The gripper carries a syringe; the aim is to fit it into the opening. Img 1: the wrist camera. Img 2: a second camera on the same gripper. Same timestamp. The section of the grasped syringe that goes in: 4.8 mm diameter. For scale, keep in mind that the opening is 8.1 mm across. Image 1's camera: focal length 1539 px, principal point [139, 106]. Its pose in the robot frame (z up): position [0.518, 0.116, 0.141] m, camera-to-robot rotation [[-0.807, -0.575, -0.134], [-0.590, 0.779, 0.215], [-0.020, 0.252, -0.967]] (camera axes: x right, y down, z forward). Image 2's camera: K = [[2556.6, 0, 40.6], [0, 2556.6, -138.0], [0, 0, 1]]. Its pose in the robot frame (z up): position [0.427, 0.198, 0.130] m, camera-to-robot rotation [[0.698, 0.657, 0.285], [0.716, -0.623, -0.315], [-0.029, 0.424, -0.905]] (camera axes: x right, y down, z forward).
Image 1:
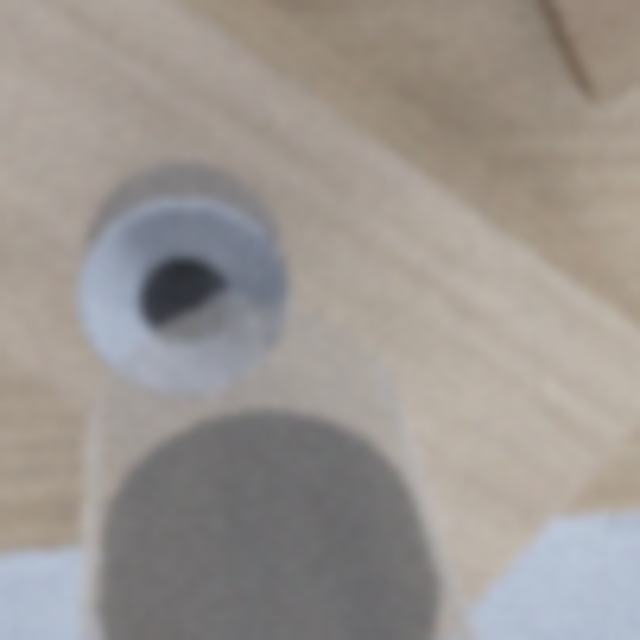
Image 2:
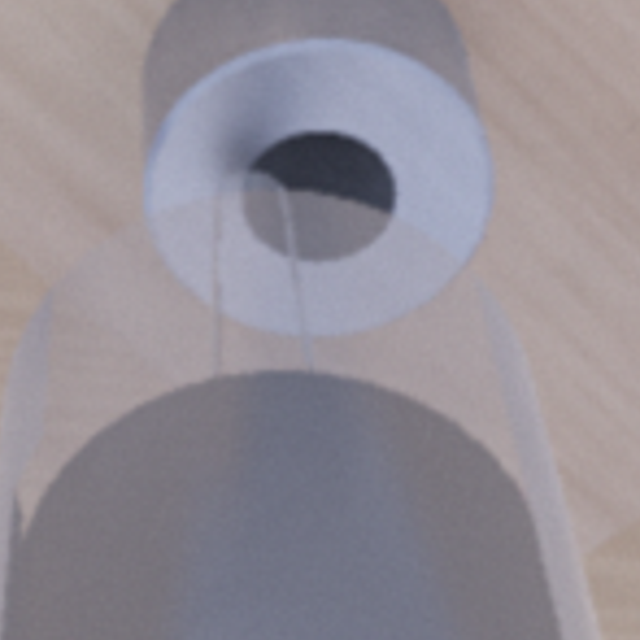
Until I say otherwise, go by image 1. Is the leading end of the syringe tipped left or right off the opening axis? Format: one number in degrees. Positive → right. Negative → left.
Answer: -1
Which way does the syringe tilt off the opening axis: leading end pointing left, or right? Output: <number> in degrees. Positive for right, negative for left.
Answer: -1
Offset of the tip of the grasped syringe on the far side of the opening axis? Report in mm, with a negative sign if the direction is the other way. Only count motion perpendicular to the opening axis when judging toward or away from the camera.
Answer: 0
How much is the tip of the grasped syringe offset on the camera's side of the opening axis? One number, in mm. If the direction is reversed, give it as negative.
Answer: 0
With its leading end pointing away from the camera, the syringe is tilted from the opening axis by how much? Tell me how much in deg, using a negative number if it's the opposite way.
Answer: -5
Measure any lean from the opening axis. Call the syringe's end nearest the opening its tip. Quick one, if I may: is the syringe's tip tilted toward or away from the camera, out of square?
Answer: Toward
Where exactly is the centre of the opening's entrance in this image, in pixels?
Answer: [184, 300]
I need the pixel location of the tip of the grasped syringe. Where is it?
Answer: [228, 309]
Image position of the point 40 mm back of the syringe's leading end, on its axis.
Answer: [269, 613]
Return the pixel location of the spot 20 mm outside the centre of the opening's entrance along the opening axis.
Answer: [187, 401]
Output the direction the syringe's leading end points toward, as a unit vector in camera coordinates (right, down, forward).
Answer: [-0.01, -0.34, 0.94]
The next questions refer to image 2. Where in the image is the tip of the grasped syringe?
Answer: [250, 205]
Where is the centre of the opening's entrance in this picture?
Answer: [318, 197]
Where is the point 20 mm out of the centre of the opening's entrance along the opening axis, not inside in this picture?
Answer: [349, 438]
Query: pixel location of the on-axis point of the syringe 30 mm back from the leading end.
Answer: [277, 549]
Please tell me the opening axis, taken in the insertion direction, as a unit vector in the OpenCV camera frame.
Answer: [0.03, -0.42, 0.91]
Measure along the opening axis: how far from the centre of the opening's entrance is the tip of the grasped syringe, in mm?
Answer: 2 mm
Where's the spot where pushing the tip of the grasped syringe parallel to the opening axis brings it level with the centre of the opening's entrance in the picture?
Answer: [248, 184]
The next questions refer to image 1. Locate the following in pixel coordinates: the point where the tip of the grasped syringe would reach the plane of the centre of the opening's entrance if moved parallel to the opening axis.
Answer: [227, 301]
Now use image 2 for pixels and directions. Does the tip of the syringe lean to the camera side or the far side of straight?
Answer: It leans to the far side, by 6°.
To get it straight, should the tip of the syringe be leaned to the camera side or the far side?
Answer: Lean it 6° to the camera side.
